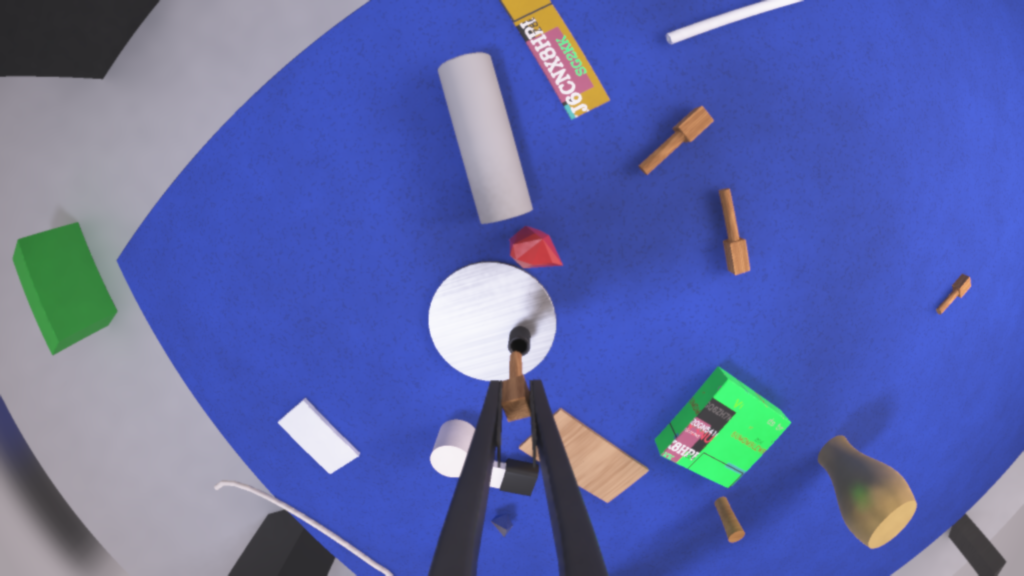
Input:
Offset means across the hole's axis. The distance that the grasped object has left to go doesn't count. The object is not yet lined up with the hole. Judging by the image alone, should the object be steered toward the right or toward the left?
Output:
Toward the right
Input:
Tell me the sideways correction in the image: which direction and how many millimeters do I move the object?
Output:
Right, 1.2 mm
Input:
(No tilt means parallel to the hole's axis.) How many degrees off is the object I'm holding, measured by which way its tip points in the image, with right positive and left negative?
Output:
-3°
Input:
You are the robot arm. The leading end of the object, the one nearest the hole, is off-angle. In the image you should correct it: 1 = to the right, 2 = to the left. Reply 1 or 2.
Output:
1
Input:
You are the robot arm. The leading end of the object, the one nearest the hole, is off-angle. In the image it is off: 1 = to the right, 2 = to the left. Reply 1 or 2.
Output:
2
